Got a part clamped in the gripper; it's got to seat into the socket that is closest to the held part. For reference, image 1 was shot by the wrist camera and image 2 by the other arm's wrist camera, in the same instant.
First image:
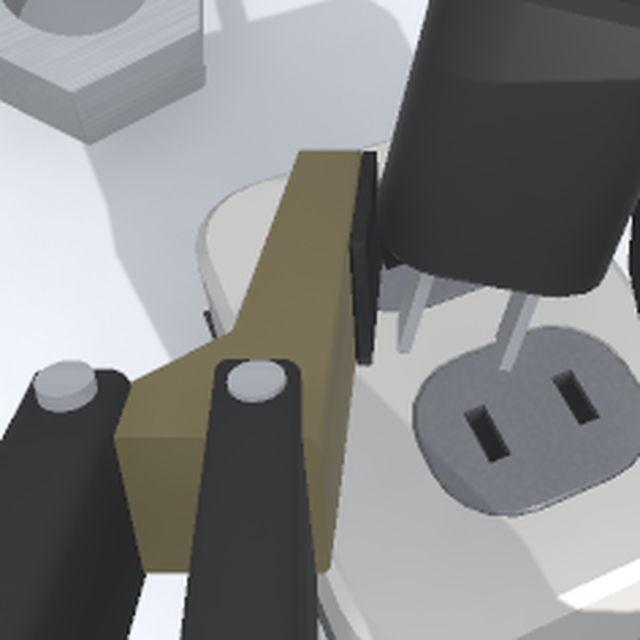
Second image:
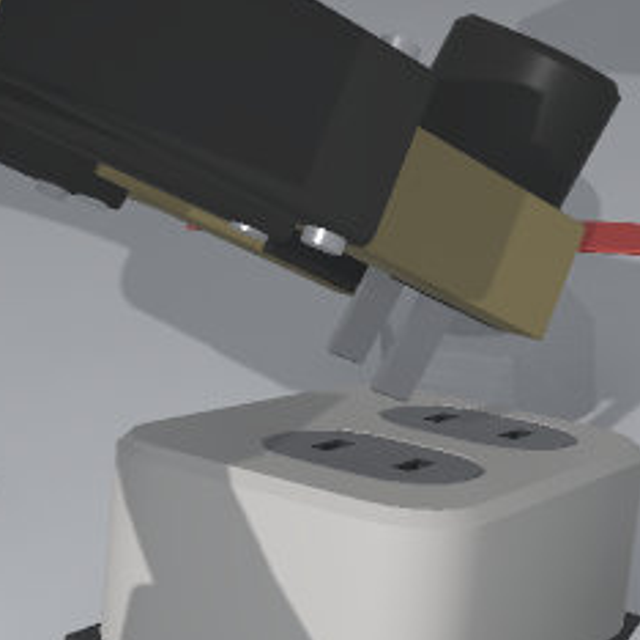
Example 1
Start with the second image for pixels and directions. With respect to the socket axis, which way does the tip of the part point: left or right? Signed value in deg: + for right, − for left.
-21.6
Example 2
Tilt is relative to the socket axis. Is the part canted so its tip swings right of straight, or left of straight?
Left
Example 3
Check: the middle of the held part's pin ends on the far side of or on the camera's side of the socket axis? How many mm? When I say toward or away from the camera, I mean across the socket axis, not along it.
11 mm to the far side
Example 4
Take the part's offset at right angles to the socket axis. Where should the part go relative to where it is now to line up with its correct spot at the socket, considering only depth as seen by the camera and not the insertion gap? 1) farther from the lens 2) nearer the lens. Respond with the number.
2
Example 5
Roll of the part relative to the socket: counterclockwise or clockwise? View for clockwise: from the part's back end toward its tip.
Clockwise
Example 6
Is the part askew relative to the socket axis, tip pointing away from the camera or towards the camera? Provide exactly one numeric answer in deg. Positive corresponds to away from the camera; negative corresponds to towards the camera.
1.3
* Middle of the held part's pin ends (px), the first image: [452, 347]
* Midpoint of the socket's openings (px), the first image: [531, 415]
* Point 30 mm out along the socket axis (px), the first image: [553, 278]
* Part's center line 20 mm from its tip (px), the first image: [497, 218]
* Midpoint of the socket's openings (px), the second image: [372, 454]
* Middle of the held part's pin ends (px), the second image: [365, 376]
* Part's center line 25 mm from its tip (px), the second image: [449, 219]
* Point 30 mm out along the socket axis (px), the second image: [397, 233]
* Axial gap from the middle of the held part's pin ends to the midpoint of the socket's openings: 9 mm
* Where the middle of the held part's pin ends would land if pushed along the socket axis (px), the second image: [358, 435]
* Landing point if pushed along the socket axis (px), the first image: [451, 382]
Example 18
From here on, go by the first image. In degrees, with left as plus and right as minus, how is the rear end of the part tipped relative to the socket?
-11.7°
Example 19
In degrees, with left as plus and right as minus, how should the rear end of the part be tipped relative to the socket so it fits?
+11.7°
